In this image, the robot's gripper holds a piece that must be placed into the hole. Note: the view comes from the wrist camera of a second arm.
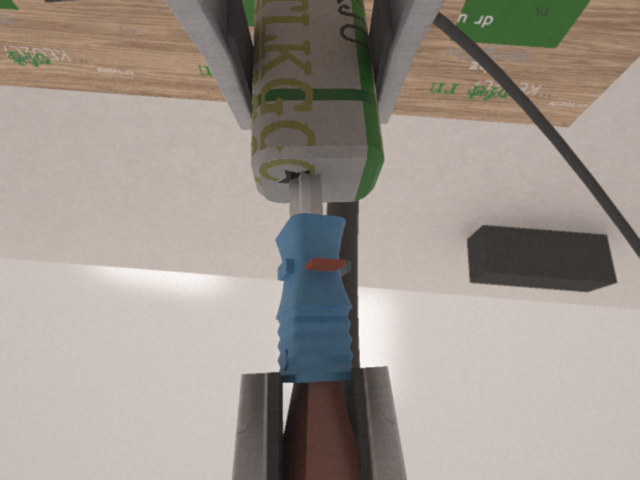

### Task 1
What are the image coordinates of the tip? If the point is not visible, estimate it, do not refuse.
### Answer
(306, 179)
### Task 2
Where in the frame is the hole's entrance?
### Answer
(298, 178)
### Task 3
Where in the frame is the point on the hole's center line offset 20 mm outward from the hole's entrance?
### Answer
(300, 259)
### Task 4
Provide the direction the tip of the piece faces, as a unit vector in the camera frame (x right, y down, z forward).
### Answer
[-0.05, -0.93, 0.36]
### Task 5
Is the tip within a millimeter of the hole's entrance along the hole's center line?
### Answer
yes
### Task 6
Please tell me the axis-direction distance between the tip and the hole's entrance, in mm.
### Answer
0.2 mm
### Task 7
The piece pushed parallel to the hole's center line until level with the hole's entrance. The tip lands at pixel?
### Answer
(306, 178)
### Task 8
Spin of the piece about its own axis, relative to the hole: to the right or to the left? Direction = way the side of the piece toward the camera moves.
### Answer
right
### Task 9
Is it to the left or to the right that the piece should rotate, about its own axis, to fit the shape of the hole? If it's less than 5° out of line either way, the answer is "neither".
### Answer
left
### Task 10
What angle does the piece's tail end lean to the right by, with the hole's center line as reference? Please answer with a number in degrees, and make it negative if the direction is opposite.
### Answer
0
